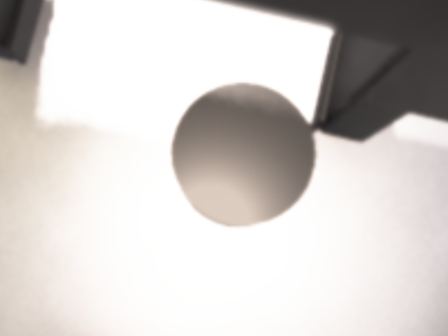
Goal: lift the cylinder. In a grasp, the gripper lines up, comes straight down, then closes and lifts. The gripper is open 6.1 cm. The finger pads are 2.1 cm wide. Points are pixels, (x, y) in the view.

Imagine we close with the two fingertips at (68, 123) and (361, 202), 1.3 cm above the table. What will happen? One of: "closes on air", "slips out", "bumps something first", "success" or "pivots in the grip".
success
